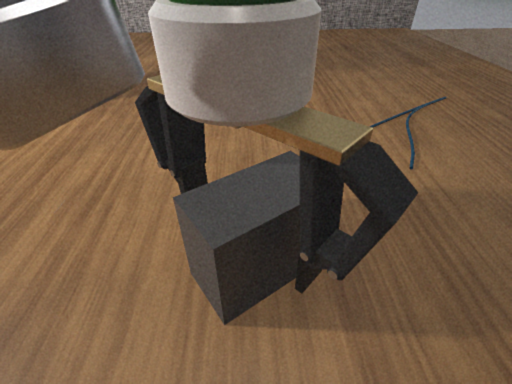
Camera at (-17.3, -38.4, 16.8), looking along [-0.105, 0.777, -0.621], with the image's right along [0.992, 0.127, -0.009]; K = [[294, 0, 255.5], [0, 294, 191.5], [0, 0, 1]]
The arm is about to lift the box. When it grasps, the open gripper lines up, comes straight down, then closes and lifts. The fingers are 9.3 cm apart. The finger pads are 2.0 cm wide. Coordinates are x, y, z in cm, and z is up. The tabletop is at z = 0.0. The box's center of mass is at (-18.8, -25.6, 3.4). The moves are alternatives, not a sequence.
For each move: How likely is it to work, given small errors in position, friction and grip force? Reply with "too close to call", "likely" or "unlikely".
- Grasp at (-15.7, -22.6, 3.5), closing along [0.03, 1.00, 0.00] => unlikely
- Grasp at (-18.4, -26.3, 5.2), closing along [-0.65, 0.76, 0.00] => likely
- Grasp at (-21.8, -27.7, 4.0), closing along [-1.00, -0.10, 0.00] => unlikely
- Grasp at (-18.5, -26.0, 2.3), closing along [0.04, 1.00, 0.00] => unlikely
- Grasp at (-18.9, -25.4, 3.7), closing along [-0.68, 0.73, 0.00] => likely
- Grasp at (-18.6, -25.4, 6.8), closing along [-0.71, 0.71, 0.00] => too close to call
